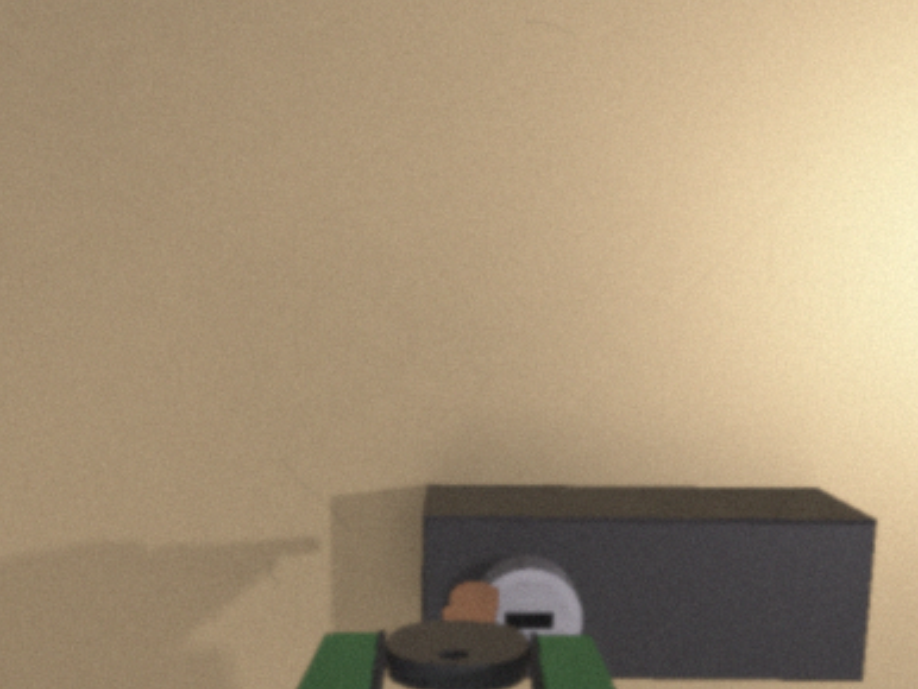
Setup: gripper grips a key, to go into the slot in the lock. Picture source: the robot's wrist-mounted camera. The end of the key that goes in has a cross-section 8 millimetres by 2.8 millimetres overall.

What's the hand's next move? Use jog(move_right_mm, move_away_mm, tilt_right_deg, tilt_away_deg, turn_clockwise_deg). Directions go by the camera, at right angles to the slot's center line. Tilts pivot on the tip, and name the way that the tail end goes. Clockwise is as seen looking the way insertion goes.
jog(8.0, 9.3, 5, 1, 0)
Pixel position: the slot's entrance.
[529, 620]
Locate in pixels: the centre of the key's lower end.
[475, 590]
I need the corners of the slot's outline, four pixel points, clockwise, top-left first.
[504, 611], [553, 611], [553, 629], [504, 628]
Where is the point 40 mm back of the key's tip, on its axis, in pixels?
[450, 679]
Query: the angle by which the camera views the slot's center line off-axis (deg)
18°
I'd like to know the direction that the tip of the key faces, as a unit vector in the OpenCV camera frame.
[0.09, -0.19, 0.98]
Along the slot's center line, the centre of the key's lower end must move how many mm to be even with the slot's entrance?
10.2 mm
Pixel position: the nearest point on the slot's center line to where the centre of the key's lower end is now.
[533, 639]
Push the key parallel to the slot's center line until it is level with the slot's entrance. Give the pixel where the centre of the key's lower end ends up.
[474, 574]
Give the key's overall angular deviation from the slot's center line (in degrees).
5°
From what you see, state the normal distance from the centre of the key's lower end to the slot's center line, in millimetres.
12.2 mm
